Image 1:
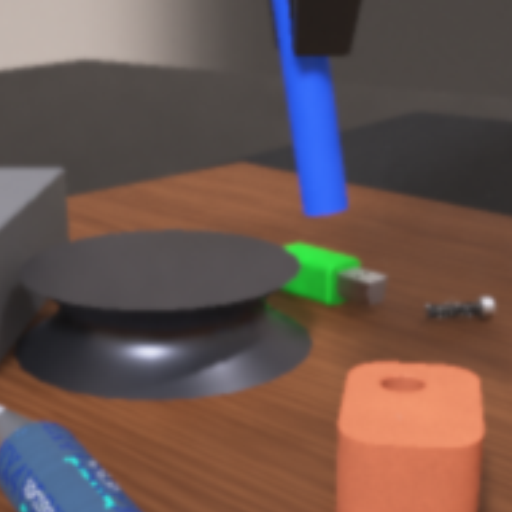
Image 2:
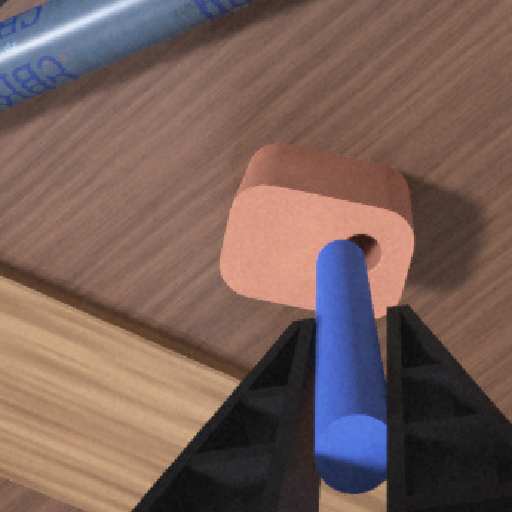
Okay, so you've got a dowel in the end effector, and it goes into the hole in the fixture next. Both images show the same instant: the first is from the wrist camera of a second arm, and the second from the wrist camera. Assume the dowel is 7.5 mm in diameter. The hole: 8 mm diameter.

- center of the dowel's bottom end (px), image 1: (326, 209)
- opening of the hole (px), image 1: (403, 382)
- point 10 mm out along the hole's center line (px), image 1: (405, 330)
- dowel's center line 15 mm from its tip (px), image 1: (313, 118)
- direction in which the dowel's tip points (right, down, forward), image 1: [0.15, 0.93, 0.34]
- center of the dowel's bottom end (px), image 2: (340, 263)
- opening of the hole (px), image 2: (361, 254)
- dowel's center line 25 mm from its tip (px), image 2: (346, 332)
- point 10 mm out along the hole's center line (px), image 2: (360, 279)
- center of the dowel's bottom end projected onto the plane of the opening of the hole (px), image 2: (347, 181)
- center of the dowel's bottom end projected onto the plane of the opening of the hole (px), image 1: (322, 391)
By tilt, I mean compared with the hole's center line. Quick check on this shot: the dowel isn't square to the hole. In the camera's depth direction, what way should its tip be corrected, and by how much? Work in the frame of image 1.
Away from the camera, 2°
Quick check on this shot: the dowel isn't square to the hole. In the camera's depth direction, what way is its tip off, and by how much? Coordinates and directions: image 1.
Toward the camera, 2°
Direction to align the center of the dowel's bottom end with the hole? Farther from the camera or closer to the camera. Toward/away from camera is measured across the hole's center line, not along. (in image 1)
farther
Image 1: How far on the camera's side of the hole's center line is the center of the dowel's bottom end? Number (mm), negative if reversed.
+5.2
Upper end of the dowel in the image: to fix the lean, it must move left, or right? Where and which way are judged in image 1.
right
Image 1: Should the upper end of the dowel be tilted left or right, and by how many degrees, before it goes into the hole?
Right, 9 degrees
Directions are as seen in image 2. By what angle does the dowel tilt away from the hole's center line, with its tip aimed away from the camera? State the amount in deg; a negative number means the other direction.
+9
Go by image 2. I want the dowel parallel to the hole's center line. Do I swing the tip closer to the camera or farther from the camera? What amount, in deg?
9° closer
